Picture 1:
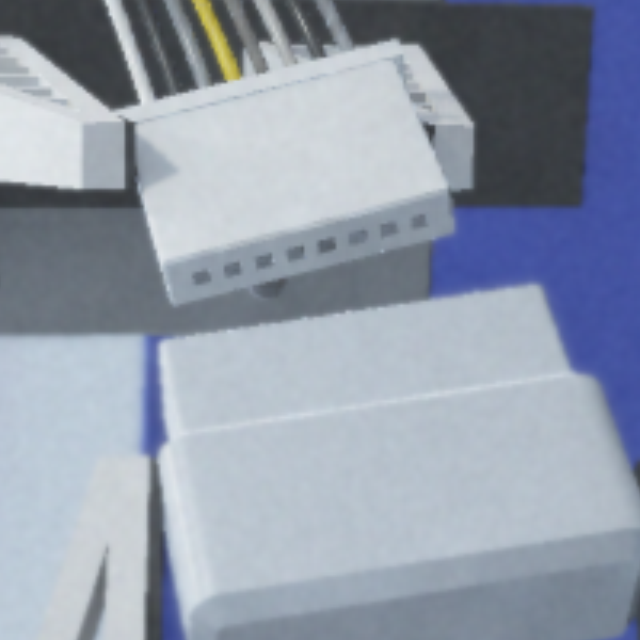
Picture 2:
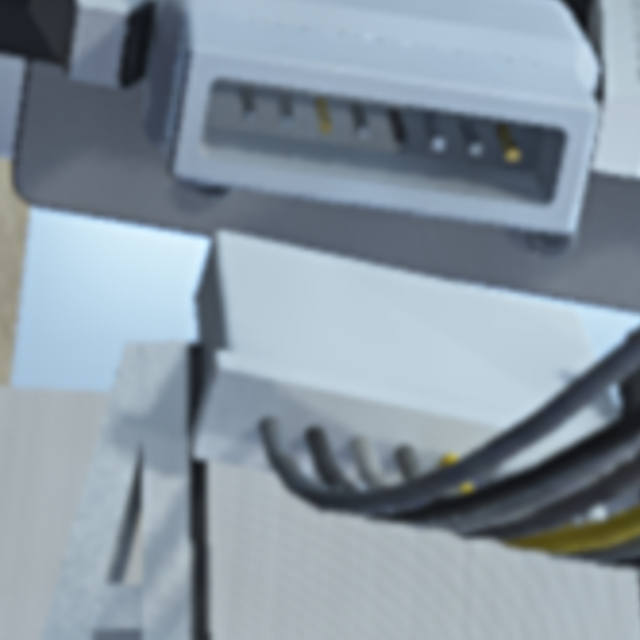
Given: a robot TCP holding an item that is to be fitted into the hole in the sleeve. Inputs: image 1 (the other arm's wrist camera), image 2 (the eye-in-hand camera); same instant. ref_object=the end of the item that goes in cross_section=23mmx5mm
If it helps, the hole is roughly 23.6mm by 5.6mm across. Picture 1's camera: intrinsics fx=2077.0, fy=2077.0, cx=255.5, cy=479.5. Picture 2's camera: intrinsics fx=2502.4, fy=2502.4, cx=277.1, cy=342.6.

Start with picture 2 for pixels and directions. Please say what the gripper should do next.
Tilt the item's tail end 5.2 deg closer to the camera, pivoting on its leading end. Roll it 5.9 deg counterclockwise, as seen from its tail end. Shift the item 2 mm right and 5 mm closer to the camera. Then push it straight in.
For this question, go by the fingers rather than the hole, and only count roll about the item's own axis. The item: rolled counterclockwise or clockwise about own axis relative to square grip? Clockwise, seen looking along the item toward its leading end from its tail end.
clockwise
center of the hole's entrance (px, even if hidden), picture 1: (350, 350)
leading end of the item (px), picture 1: (311, 249)
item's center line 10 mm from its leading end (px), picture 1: (281, 167)
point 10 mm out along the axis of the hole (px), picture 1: (322, 248)
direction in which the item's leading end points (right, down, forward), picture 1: [0.22, 0.73, -0.64]
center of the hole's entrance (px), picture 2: (384, 143)
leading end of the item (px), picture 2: (387, 305)
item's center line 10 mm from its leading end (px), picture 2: (407, 383)
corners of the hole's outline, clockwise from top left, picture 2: (211, 75), (570, 128), (552, 208), (197, 157)
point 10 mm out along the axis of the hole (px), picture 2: (398, 192)
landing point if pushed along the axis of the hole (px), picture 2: (367, 222)
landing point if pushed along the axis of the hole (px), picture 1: (351, 398)
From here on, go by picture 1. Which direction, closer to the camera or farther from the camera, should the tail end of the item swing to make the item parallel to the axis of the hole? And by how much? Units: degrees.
4.1 deg closer
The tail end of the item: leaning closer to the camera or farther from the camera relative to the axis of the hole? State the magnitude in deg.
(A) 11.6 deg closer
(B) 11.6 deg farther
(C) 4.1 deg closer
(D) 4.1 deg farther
D
